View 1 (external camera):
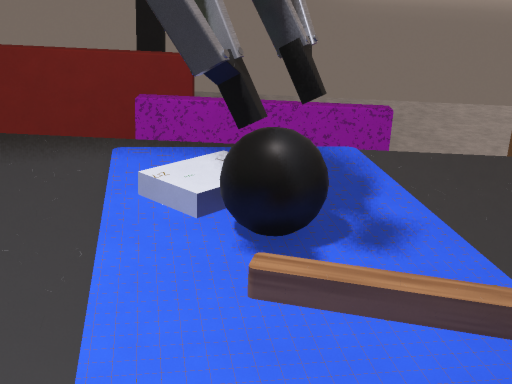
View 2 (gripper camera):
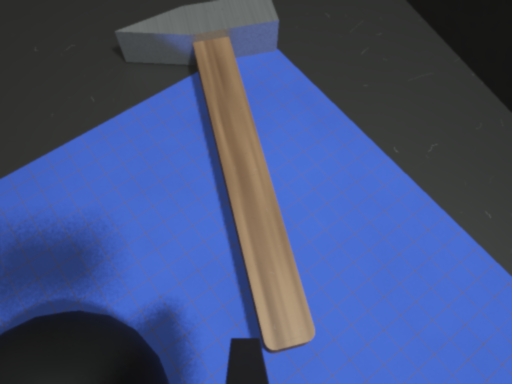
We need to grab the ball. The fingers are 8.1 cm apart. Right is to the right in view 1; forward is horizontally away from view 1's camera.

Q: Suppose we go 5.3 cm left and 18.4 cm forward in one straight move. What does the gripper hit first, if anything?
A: Nothing
